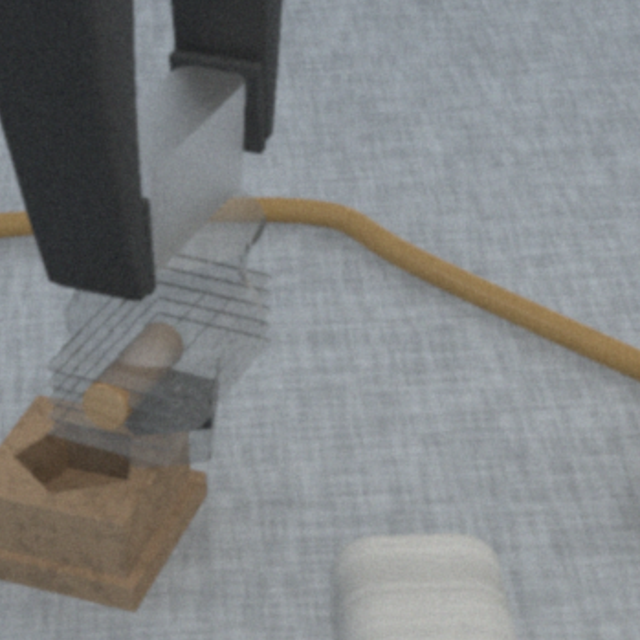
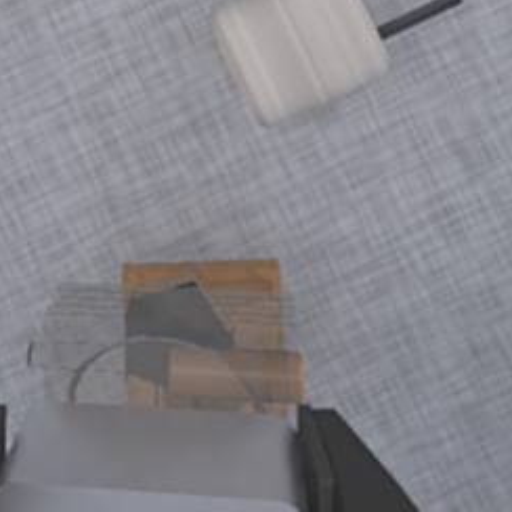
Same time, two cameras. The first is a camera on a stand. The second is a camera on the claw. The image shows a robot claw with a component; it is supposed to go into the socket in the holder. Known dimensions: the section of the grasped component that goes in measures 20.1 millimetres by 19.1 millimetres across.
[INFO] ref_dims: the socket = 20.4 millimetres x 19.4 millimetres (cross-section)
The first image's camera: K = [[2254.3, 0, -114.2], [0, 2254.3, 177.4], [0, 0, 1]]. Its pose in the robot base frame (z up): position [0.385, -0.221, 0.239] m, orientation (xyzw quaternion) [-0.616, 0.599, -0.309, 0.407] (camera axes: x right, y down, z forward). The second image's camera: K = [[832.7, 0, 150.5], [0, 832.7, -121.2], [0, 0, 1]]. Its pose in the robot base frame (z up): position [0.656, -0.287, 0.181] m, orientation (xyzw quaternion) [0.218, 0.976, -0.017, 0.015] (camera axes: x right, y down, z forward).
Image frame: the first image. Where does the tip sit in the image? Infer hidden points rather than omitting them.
(162, 438)
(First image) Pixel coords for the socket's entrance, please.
(78, 455)
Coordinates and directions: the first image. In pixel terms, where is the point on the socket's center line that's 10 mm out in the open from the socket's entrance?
(74, 405)
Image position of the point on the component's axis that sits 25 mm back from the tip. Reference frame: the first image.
(163, 306)
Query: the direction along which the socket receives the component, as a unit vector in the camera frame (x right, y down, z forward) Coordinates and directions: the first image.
[0.11, 0.87, 0.48]
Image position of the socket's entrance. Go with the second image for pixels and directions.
(206, 379)
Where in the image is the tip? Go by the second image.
(178, 319)
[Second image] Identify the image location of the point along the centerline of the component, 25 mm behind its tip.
(167, 392)
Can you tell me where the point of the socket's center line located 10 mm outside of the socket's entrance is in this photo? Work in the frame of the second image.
(208, 410)
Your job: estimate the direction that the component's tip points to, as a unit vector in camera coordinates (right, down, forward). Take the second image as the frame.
[0.10, 0.06, 0.99]
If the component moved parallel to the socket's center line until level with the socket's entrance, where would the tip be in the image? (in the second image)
(178, 311)
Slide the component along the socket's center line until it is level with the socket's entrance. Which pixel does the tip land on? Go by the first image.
(163, 454)
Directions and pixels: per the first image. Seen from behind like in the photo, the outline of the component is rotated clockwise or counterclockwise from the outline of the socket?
clockwise
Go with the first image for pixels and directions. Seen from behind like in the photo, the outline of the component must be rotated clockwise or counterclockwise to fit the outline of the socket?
counterclockwise
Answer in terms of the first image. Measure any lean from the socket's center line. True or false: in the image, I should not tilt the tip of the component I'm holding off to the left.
True
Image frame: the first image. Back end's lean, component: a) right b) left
a
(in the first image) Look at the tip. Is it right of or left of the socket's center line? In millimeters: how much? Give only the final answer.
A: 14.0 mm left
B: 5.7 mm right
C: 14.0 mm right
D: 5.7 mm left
C
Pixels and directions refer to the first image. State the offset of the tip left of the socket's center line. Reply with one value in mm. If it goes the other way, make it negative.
-14.0
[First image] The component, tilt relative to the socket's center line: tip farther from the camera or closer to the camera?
closer
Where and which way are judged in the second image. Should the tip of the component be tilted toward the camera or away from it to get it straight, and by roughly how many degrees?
Toward the camera, 2°
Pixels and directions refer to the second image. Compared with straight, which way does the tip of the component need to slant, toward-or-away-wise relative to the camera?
Toward the camera
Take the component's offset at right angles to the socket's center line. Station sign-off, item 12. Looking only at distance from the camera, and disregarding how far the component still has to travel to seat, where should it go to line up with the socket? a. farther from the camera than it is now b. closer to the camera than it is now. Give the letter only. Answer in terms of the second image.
a
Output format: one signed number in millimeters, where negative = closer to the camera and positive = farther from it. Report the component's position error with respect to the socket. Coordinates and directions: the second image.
-13.1
